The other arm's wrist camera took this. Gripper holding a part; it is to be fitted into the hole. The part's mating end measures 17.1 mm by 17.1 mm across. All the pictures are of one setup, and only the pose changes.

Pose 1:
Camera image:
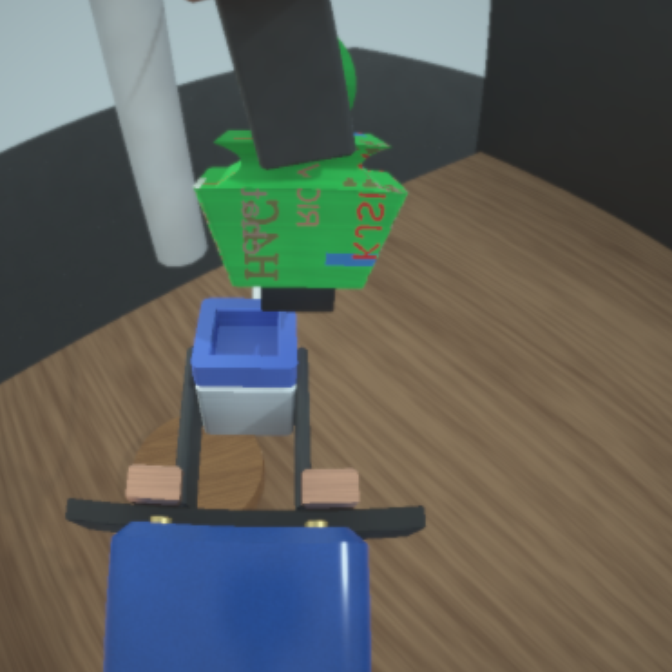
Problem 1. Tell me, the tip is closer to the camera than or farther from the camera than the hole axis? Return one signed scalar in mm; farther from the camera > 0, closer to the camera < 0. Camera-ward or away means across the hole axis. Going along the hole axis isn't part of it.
-1
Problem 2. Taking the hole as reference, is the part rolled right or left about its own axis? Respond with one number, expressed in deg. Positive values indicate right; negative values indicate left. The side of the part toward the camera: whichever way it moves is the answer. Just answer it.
-1
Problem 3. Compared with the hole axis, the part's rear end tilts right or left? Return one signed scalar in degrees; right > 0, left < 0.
0
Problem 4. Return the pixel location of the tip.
[296, 297]

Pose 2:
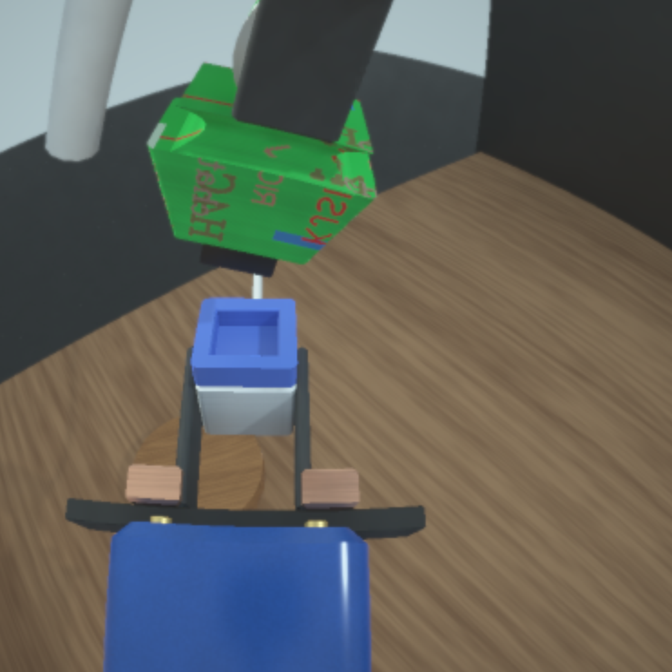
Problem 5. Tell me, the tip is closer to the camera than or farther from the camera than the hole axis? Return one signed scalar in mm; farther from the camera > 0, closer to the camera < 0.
5
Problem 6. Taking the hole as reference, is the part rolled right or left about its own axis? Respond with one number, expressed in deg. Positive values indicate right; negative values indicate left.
-2
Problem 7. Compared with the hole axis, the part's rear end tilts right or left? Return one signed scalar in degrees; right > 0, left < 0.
13
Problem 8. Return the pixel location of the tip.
[239, 248]

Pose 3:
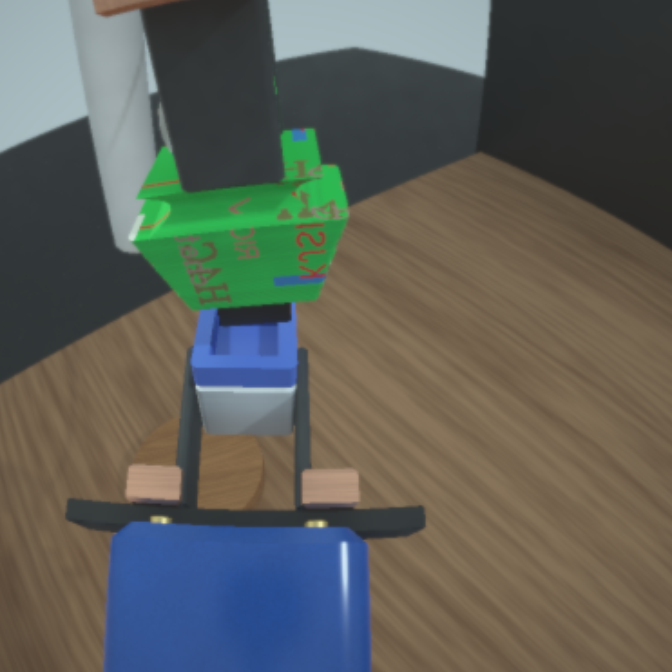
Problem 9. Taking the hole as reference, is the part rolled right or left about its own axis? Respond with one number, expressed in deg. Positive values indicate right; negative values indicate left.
0
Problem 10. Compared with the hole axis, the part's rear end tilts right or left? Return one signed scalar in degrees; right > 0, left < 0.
-7
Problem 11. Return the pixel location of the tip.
[257, 301]

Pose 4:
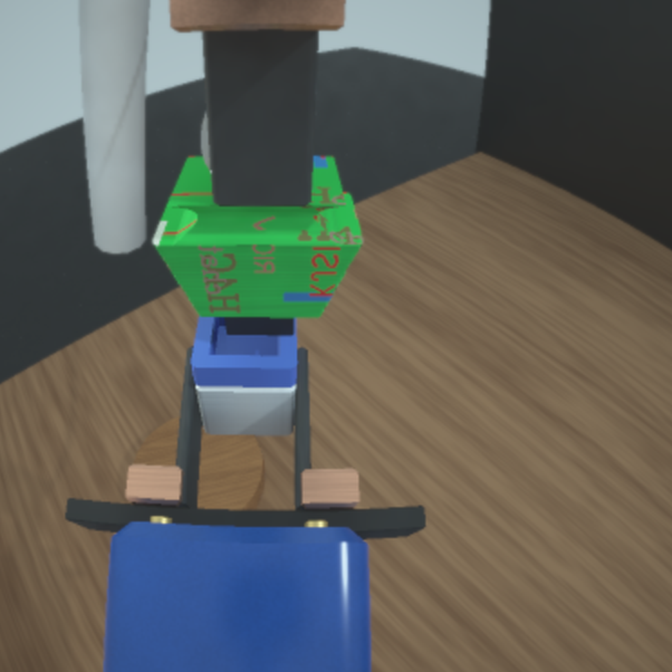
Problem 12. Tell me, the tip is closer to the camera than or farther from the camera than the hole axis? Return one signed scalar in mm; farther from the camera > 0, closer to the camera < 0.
2
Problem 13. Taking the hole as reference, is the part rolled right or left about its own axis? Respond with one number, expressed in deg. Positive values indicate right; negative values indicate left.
0
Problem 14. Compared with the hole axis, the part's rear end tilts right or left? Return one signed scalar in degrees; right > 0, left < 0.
0
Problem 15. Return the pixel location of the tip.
[261, 314]

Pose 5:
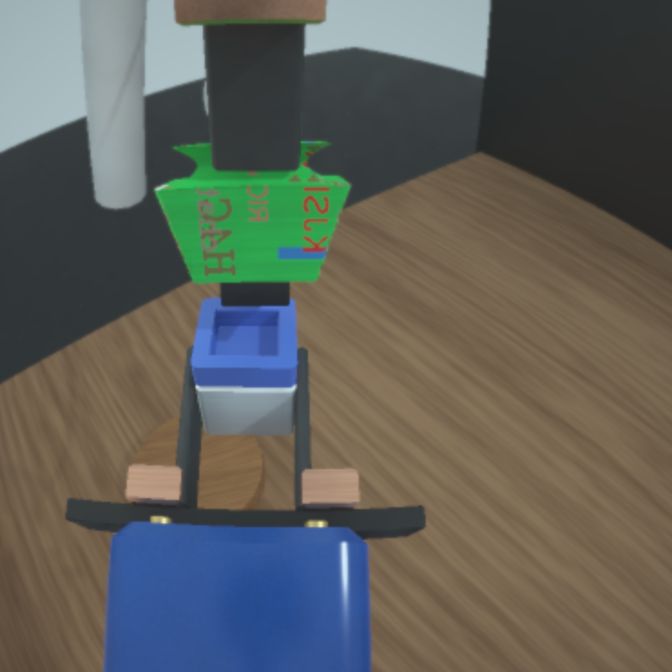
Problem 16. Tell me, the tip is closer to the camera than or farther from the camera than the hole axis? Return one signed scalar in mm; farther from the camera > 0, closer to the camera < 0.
5
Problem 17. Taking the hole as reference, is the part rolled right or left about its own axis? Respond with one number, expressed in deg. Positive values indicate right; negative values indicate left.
0
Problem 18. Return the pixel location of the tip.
[256, 295]

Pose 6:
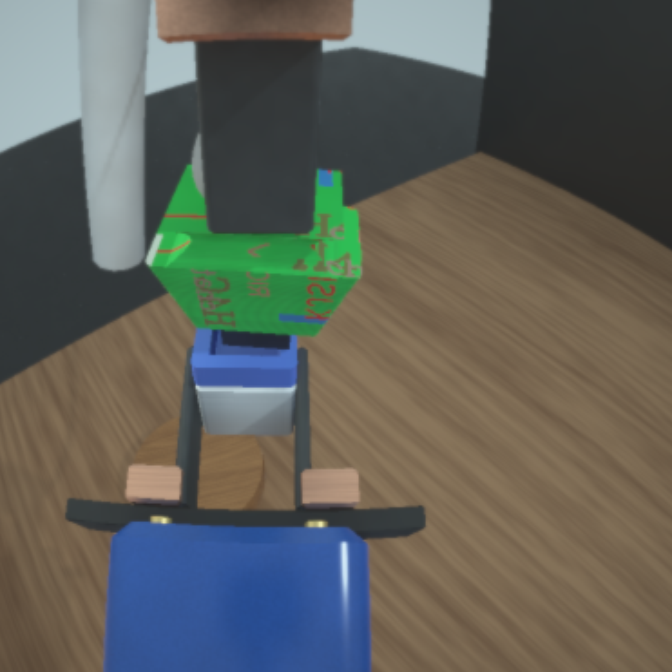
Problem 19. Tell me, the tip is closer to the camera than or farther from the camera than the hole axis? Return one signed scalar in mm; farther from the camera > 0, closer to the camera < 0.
0
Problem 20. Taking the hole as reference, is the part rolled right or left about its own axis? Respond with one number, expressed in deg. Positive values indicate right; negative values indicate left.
-4
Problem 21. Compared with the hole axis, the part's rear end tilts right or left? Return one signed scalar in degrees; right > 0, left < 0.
0
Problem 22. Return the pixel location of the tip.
[259, 323]

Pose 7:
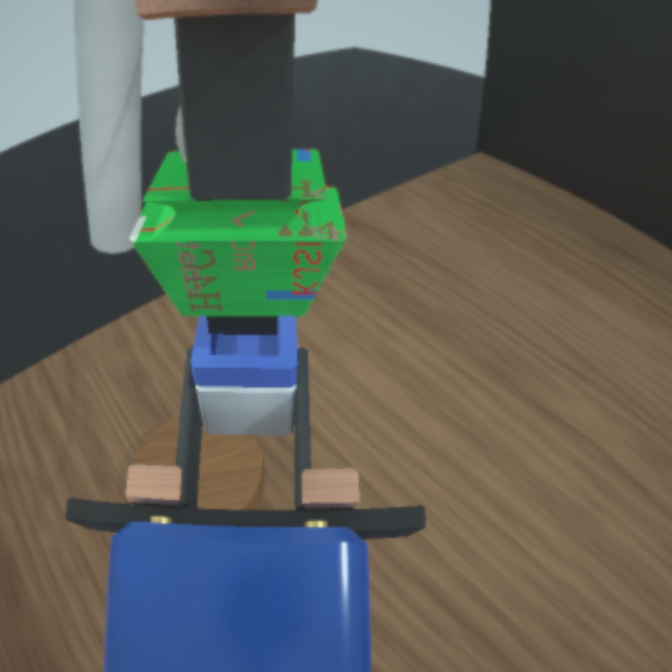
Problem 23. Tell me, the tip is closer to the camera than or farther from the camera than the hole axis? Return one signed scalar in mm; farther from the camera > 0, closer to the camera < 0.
0
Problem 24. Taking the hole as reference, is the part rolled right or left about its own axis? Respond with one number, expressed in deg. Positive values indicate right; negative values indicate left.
0
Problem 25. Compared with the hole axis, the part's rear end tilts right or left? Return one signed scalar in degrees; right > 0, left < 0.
0
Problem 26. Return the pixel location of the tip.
[245, 312]
